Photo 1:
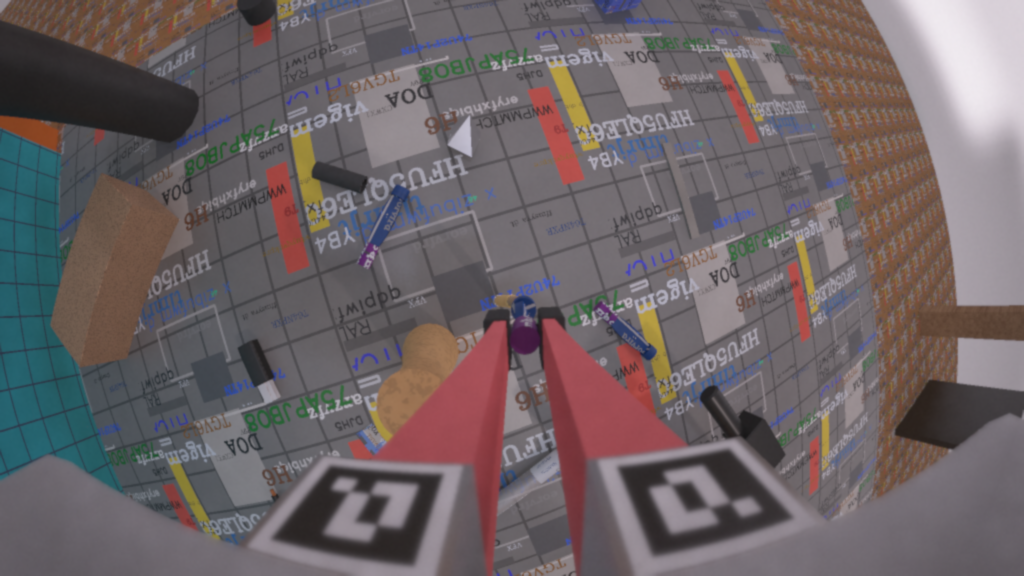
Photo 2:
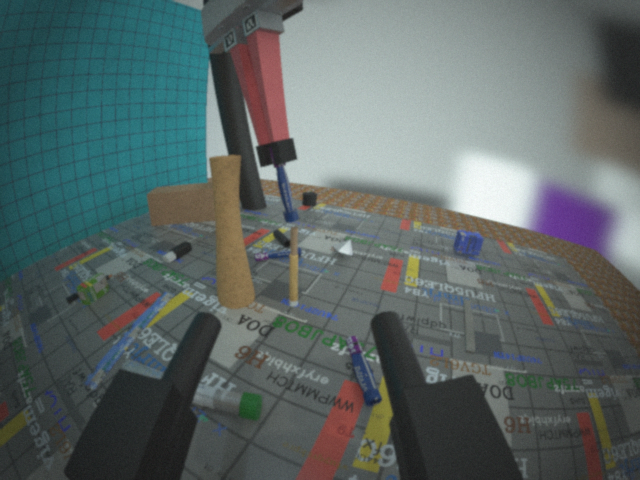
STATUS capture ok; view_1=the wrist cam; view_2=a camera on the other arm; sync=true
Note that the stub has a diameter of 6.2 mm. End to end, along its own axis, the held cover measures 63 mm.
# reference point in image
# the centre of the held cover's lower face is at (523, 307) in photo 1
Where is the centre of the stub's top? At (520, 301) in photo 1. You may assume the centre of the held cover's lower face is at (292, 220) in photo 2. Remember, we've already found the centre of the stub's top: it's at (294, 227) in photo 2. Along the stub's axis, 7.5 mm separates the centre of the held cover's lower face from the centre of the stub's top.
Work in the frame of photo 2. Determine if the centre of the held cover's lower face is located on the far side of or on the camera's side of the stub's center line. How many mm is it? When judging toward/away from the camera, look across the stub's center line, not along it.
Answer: 1.8 mm to the camera's side

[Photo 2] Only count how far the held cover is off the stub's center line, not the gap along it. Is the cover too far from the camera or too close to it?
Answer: Too close to the camera, by 1.8 mm.

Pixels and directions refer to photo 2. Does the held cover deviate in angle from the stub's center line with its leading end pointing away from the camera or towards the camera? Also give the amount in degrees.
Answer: 2° towards

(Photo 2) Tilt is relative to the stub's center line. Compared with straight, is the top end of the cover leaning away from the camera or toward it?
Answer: Away

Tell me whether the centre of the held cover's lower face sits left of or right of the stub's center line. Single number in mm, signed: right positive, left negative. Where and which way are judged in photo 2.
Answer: -2.0

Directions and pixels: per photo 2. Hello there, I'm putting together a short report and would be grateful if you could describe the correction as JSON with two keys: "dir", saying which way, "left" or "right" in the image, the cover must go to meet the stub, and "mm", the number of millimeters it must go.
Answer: {"dir": "right", "mm": 2.0}

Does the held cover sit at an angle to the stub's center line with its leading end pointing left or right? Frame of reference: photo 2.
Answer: Right
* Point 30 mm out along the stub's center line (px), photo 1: (533, 302)
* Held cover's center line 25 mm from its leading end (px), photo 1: (523, 317)
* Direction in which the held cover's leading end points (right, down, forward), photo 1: [0.02, -0.12, 0.99]
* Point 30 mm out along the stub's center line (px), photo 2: (295, 193)
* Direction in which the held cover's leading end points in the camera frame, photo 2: [0.18, 0.90, 0.39]
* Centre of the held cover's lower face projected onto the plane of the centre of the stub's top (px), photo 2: (291, 228)
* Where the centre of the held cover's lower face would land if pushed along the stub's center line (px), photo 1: (520, 307)
